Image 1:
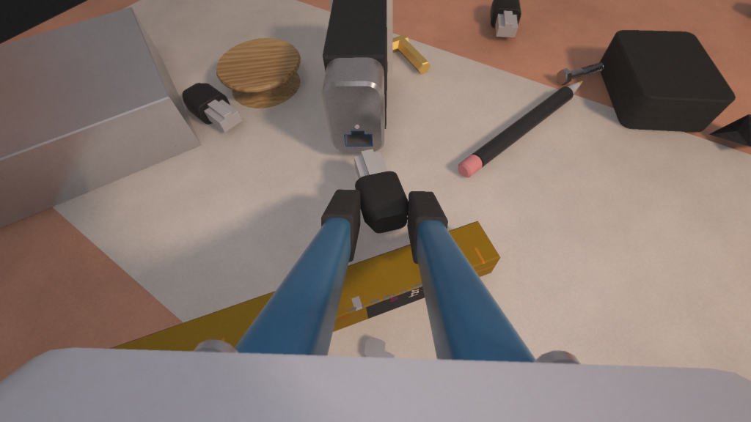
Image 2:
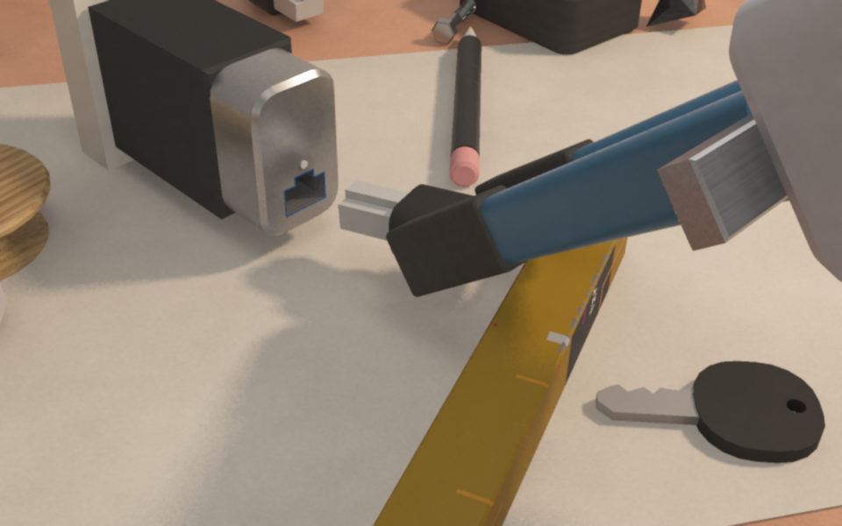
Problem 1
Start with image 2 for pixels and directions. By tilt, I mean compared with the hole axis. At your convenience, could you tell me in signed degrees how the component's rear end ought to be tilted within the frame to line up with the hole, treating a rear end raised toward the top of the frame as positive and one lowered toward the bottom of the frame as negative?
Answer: -15°

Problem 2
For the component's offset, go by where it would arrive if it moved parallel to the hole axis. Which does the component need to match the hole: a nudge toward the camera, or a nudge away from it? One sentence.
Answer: It needs a nudge toward the camera.

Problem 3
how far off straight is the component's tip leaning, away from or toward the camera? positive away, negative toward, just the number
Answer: -9°

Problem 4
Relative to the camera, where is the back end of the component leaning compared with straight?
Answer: Away from the camera

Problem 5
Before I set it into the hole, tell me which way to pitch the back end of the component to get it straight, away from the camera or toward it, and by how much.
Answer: Toward the camera by 9°

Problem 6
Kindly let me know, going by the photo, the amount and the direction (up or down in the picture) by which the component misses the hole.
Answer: Up, 3 mm
